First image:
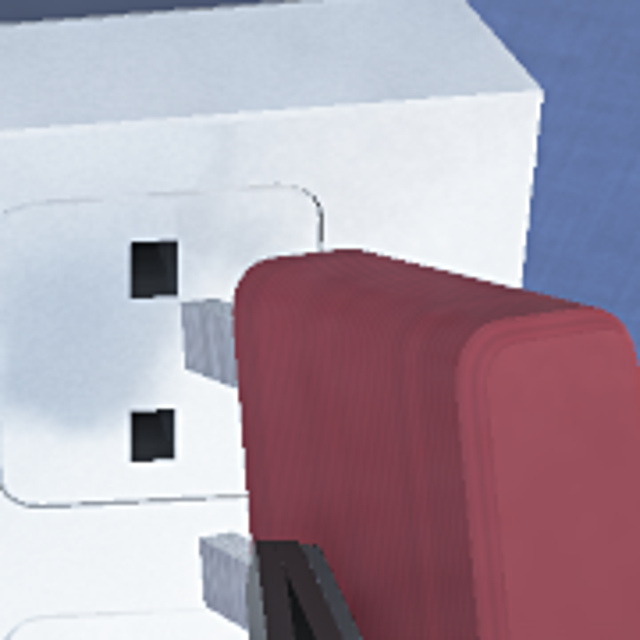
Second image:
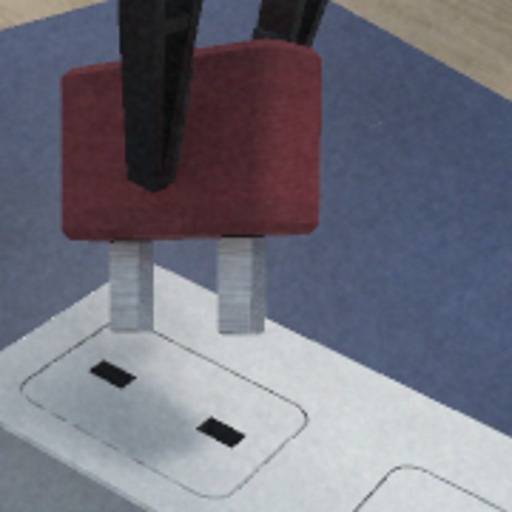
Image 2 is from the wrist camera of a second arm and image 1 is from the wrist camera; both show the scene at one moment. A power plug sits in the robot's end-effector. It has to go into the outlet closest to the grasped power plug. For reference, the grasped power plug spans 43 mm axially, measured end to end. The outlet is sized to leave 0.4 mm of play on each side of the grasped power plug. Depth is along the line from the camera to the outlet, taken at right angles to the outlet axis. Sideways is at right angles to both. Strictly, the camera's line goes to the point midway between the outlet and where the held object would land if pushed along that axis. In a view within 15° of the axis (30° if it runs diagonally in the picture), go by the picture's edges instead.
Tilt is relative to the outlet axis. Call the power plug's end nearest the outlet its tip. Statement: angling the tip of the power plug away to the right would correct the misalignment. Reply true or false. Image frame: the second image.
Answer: false
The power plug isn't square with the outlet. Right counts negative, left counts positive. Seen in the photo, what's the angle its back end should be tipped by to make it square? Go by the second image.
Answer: -12°
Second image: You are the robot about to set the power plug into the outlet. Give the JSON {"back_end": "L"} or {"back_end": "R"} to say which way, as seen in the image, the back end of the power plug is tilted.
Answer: {"back_end": "L"}
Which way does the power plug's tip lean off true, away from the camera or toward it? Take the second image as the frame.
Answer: Toward
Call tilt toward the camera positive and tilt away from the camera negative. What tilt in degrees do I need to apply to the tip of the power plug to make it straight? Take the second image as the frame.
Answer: -32°
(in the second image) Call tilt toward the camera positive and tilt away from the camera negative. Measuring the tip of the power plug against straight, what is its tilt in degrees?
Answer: +32°
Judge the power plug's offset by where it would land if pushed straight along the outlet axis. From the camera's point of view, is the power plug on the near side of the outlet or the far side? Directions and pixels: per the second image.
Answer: The far side.
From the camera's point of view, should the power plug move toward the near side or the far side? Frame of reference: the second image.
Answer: Toward the near side.
